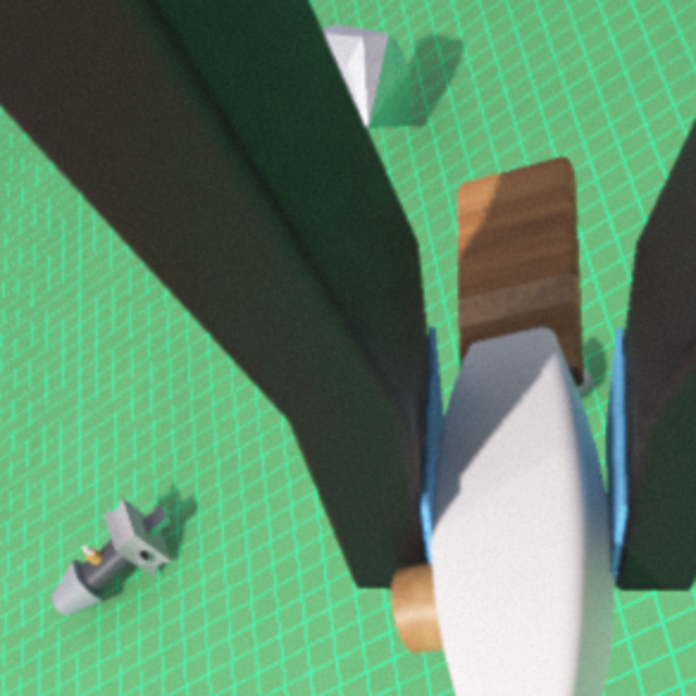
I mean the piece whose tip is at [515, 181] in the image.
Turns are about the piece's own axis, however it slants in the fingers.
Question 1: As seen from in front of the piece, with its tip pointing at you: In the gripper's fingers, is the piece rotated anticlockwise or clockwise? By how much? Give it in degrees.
clockwise, 17°
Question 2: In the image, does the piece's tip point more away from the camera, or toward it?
away
